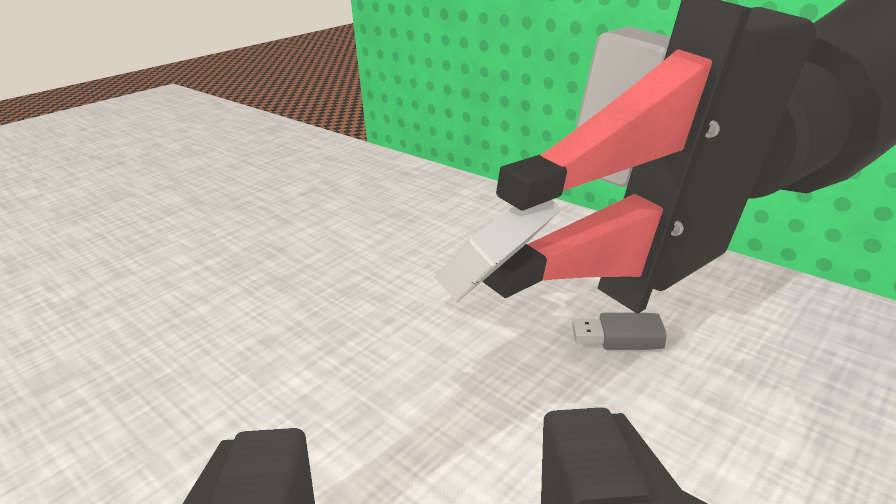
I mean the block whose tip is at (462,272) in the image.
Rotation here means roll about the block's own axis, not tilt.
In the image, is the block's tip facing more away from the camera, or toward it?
Toward

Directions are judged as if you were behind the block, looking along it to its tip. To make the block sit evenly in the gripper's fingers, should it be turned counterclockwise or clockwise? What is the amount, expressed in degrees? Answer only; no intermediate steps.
29 deg clockwise

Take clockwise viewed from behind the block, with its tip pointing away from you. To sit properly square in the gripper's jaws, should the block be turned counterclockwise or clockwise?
Clockwise

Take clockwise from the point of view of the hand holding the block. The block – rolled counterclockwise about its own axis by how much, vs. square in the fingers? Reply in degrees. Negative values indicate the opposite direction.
29

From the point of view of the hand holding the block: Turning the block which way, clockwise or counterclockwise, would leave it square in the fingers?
Clockwise
